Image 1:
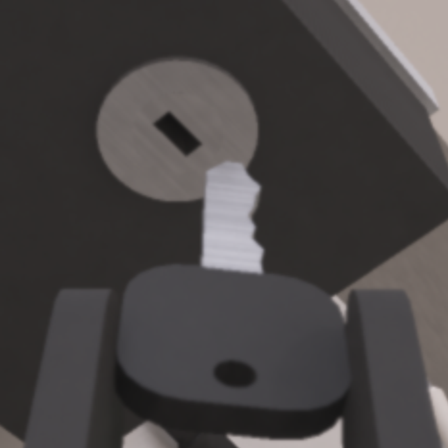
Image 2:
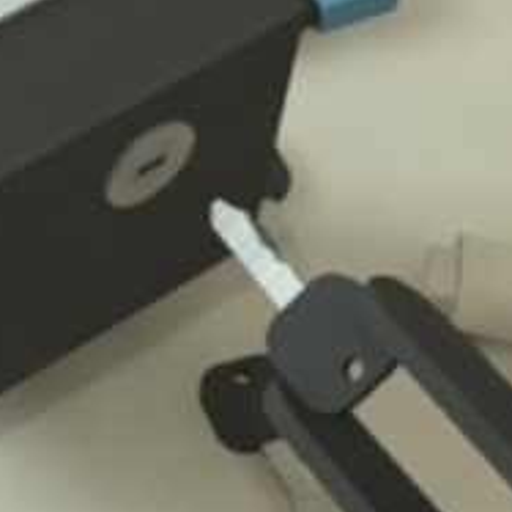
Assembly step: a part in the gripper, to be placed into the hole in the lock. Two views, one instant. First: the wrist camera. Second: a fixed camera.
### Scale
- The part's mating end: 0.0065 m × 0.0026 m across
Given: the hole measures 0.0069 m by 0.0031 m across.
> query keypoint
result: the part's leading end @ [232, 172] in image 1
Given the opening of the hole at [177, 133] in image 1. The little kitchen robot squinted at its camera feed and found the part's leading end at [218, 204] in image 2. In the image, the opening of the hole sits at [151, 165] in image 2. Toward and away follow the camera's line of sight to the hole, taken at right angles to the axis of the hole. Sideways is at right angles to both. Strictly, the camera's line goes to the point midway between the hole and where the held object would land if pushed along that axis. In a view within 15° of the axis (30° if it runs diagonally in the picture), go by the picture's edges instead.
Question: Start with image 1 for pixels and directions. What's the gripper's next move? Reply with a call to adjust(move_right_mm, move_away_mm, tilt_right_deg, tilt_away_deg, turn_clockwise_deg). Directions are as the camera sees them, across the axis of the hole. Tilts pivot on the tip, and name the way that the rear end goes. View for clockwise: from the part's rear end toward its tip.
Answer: adjust(-6.7, 4.8, 3, 3, 42)
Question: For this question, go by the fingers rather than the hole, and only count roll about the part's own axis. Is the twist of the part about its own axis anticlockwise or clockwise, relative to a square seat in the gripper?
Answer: Clockwise
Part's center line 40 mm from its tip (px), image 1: [232, 376]
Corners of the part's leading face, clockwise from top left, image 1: [225, 161], [241, 163], [238, 182], [223, 180]
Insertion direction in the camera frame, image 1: [-0.05, -0.60, 0.80]
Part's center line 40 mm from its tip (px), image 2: [349, 362]
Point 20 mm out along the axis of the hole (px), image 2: [216, 235]
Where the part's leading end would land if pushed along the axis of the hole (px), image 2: [156, 139]
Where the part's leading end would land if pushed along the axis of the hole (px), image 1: [225, 100]
